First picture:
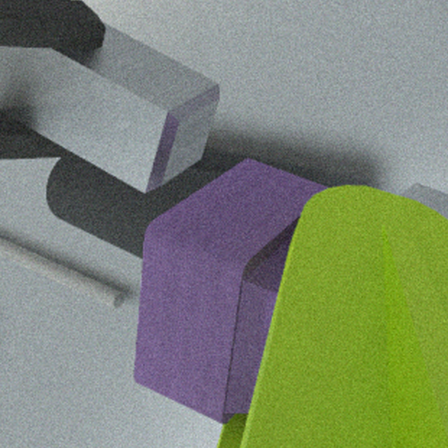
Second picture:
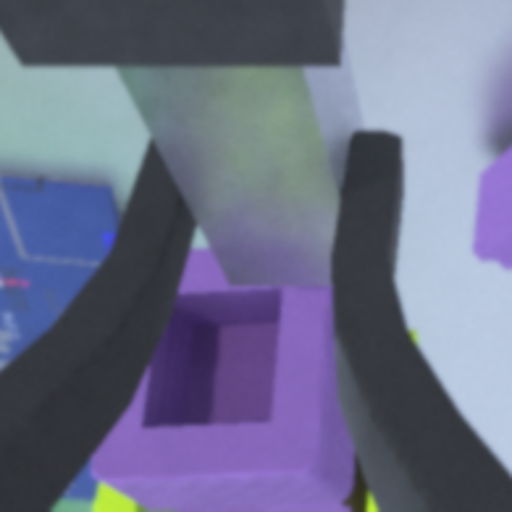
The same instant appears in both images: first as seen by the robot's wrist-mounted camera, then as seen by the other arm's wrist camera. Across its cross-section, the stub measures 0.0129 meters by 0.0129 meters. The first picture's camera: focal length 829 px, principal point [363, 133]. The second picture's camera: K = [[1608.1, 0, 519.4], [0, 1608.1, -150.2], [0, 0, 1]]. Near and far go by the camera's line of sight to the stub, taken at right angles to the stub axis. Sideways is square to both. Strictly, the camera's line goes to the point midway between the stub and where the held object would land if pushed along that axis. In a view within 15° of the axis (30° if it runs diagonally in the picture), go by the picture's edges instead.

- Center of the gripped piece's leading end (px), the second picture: [213, 356]
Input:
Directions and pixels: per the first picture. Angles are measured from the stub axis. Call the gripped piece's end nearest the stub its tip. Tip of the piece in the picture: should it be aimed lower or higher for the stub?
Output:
higher
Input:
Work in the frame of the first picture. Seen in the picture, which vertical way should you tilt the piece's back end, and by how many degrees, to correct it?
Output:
Down, 7°
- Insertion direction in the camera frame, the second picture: [0.00, -0.52, -0.85]
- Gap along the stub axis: 9.8 mm
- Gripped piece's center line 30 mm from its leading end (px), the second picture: [302, 433]
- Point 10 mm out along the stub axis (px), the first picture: [253, 175]
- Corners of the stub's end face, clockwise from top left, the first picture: [179, 122], [219, 98], [200, 158], [160, 186]
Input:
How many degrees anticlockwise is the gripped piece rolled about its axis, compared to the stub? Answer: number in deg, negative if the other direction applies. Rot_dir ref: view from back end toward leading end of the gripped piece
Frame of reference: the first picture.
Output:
0
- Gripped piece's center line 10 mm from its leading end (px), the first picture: [262, 293]
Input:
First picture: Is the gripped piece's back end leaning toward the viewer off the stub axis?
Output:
Yes
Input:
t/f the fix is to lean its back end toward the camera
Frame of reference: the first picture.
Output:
false
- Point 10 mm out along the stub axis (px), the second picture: [314, 256]
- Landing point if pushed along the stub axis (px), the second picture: [196, 330]
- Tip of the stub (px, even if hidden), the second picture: [303, 225]
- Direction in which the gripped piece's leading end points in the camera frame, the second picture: [-0.19, -0.55, -0.81]
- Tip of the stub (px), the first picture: [190, 141]
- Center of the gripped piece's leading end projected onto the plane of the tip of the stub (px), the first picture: [130, 228]
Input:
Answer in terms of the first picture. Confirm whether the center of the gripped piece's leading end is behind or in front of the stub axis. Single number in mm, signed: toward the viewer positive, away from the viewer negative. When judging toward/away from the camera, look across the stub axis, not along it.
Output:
2.5
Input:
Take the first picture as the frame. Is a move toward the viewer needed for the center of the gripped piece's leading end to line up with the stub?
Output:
No
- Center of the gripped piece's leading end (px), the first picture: [194, 264]
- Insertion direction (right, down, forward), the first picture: [-0.87, -0.46, 0.18]
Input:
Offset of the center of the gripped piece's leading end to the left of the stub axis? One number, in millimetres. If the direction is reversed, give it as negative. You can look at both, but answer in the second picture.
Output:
13.3
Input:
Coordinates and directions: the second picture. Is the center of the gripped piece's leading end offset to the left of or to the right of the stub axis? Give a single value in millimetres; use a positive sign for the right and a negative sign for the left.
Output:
-13.3
